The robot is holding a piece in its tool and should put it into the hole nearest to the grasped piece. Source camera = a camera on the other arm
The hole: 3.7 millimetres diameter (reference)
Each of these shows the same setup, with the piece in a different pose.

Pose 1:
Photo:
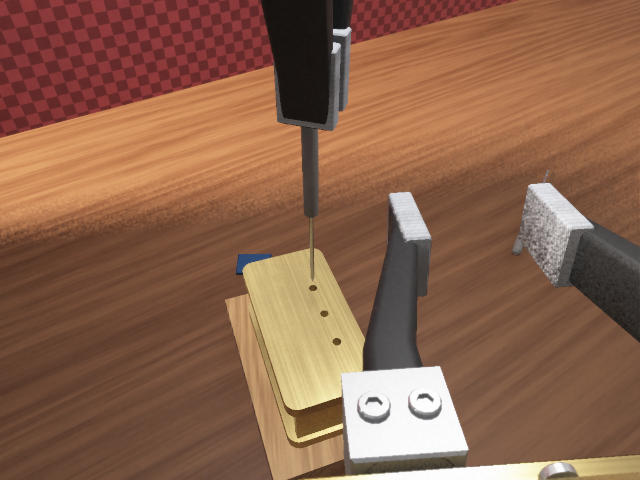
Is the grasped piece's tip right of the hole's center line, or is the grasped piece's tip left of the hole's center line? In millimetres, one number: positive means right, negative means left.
-0.2
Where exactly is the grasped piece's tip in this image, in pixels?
(312, 281)
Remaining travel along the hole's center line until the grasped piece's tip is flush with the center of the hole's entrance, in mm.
4.6 mm

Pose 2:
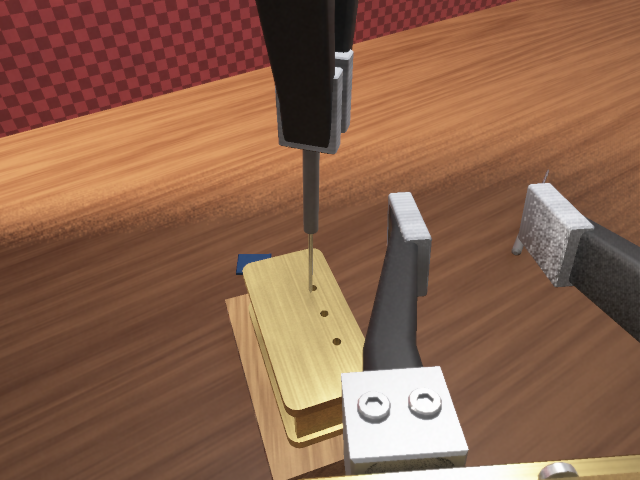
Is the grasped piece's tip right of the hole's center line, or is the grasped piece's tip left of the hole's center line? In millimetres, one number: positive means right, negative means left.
-1.2
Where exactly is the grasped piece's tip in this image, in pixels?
(310, 293)
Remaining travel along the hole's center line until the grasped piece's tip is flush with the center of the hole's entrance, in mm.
0.2 mm

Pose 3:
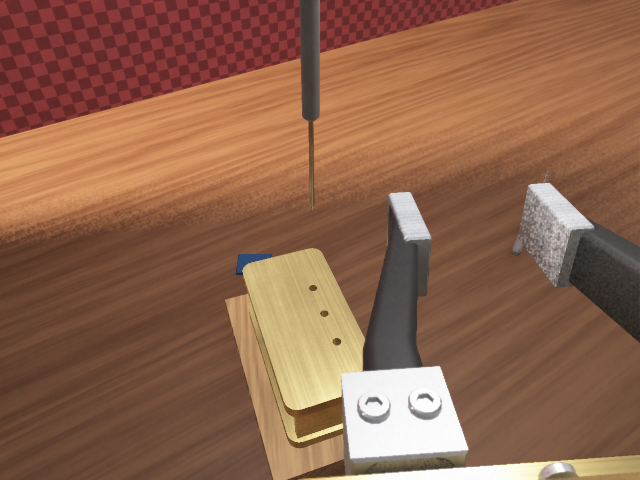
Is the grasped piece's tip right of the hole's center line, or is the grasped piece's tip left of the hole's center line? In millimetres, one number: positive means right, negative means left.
0.0
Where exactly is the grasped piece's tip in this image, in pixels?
(312, 209)
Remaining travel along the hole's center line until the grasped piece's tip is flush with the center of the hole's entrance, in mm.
47.8 mm

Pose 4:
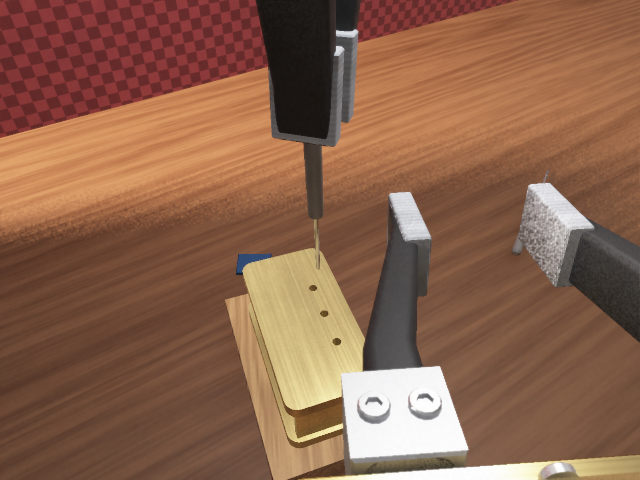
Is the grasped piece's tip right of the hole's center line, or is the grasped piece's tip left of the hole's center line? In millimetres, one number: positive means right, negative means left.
2.5
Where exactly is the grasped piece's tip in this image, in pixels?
(318, 271)
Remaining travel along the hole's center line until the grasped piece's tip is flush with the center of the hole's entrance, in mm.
11.2 mm

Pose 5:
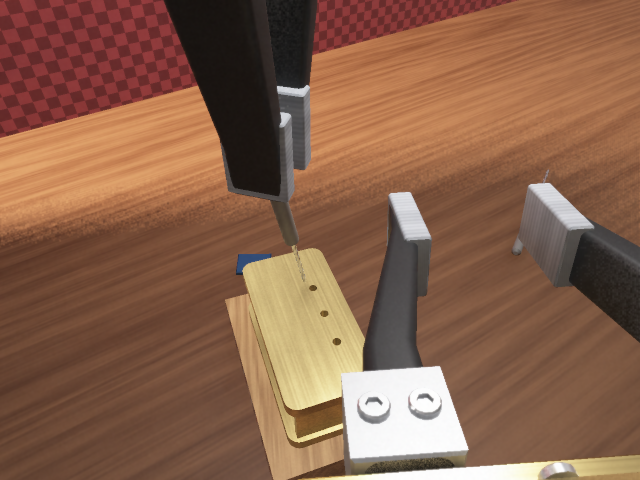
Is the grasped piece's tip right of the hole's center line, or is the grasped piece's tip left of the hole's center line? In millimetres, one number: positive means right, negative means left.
-3.5
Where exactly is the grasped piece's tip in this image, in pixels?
(305, 282)
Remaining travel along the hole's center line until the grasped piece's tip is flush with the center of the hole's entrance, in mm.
0.5 mm

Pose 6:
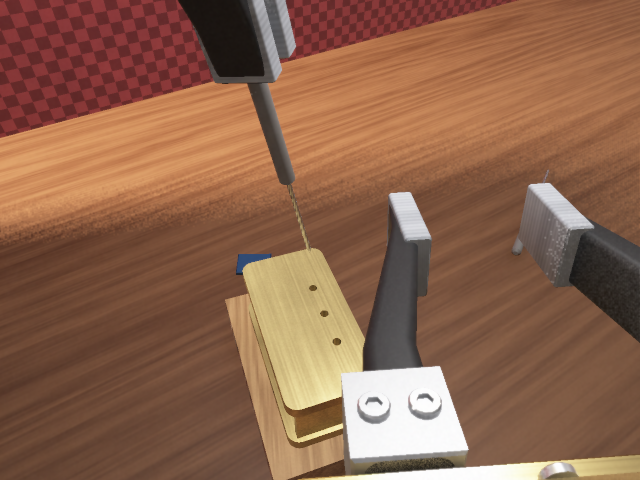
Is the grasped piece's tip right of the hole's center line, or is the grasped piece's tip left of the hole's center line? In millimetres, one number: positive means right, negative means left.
-1.0
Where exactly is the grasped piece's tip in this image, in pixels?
(310, 252)
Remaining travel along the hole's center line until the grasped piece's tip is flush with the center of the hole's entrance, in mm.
26.9 mm

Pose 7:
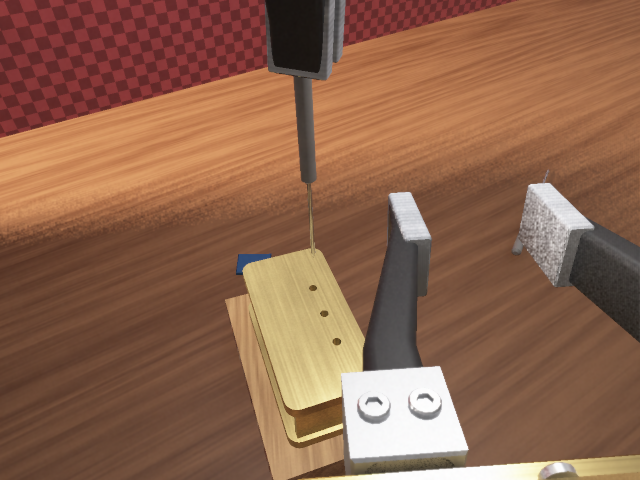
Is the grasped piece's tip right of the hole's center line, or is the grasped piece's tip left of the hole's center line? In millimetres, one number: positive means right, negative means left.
0.4
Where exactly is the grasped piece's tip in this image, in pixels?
(313, 257)
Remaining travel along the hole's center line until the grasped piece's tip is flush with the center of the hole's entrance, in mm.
19.6 mm

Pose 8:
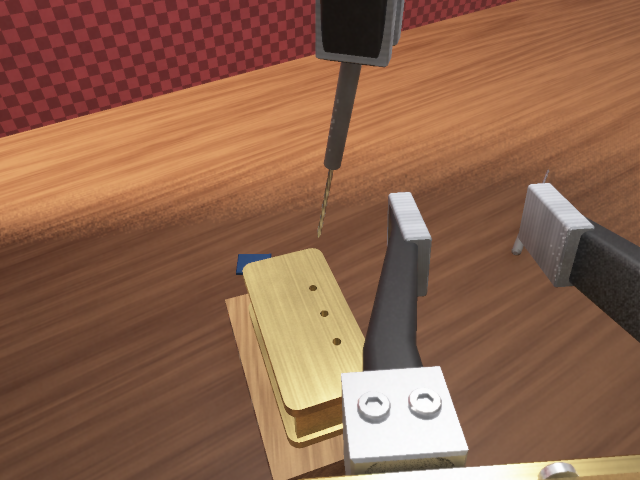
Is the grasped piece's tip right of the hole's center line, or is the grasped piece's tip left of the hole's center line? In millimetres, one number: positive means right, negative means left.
2.4
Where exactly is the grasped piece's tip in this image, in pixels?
(318, 237)
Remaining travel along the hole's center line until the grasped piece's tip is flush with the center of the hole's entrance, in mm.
34.5 mm
